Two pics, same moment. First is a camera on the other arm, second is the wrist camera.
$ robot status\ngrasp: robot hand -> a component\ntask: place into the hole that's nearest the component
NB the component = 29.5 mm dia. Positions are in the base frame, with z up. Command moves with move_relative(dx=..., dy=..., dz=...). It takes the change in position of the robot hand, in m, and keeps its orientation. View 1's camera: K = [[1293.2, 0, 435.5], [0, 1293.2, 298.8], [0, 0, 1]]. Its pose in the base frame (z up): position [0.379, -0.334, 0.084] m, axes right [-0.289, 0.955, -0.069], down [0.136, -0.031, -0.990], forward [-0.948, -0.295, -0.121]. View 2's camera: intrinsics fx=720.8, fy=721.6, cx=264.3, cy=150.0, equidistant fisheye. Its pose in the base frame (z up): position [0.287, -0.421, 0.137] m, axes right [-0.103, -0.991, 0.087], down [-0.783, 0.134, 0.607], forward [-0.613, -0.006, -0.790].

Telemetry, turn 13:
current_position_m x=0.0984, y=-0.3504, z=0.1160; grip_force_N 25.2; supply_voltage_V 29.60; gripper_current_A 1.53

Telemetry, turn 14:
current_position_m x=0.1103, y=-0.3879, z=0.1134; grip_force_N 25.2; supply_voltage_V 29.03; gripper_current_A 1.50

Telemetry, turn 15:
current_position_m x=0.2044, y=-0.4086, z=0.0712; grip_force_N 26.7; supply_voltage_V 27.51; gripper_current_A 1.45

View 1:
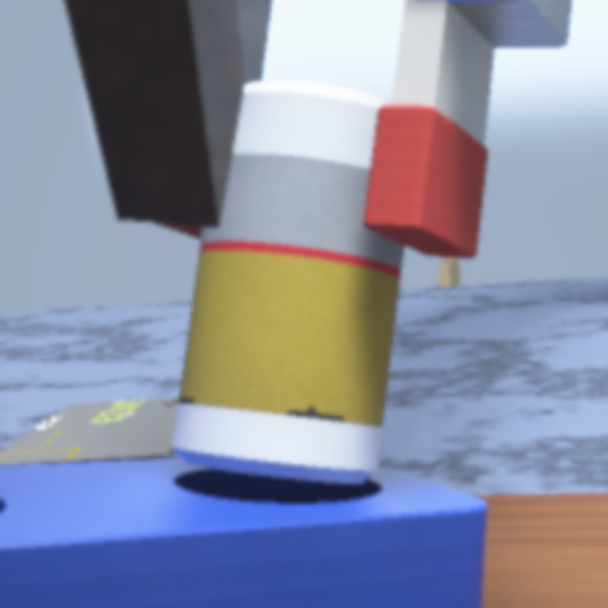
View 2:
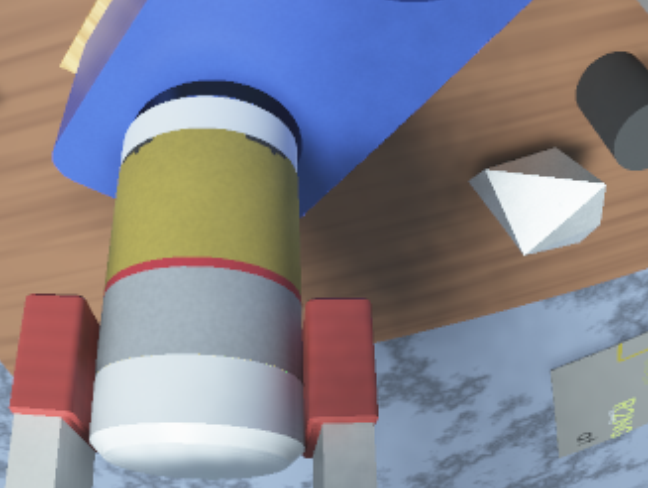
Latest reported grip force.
26.7 N
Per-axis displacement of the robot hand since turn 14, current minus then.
x=0.0941, y=-0.0207, z=-0.0422
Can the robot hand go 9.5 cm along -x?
move_relative(dx=-0.0950, dy=0.0000, dz=0.0000)
